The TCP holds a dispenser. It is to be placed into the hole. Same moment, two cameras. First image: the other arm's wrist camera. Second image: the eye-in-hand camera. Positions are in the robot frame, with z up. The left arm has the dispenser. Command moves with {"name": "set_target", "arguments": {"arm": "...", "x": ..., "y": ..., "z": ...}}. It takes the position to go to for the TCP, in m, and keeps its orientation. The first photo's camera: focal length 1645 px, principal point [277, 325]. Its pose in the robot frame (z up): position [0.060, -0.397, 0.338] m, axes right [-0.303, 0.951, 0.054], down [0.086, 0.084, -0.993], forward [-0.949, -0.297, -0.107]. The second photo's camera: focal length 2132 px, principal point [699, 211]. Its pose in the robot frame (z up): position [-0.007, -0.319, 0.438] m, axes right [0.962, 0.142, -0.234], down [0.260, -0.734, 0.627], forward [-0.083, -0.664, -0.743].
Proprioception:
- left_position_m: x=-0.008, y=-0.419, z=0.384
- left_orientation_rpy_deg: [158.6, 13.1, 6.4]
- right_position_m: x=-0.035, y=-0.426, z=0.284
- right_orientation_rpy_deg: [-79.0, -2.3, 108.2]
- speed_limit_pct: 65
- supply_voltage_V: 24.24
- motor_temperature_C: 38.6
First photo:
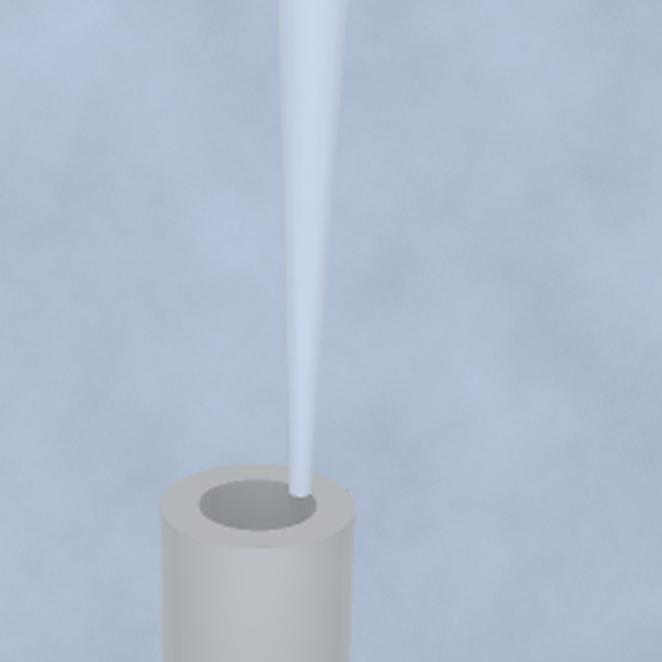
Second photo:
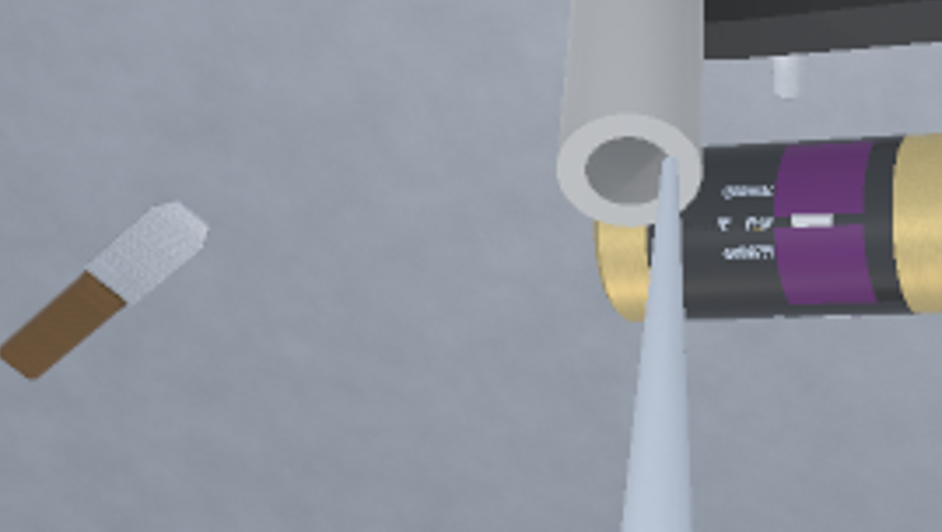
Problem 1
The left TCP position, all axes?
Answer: x=-0.008, y=-0.419, z=0.384
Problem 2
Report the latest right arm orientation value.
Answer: [-79.0, -2.3, 108.2]
